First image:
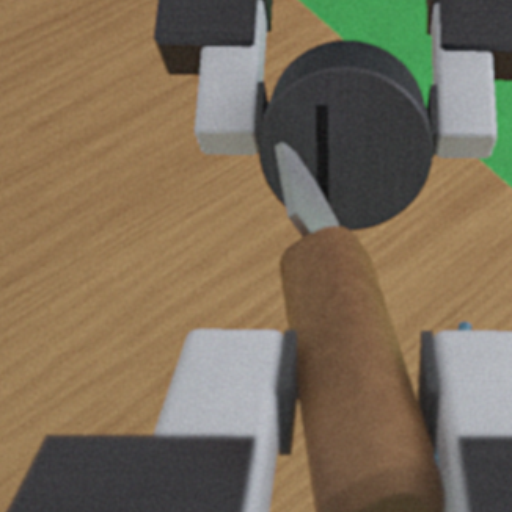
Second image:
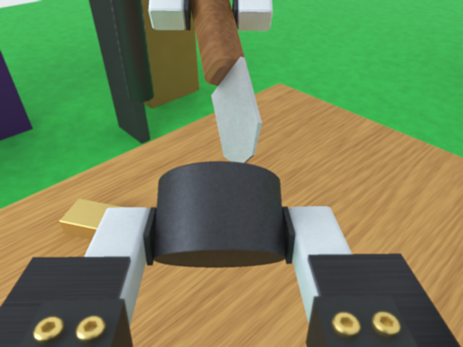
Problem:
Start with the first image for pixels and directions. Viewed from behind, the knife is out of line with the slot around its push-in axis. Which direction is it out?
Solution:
Counterclockwise
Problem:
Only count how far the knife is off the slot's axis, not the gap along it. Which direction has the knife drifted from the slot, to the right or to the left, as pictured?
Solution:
It has drifted to the left.
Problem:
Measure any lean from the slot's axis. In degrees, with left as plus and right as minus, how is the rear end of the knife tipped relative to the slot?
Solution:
-10°
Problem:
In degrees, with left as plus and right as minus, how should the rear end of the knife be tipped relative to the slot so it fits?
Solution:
+10°
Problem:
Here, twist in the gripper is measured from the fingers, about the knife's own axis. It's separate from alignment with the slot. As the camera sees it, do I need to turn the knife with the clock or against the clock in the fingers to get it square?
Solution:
with
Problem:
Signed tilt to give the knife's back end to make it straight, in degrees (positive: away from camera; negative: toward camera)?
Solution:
-3°
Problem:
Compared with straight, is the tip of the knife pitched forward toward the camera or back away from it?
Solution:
The tip is pitched forward toward the camera.
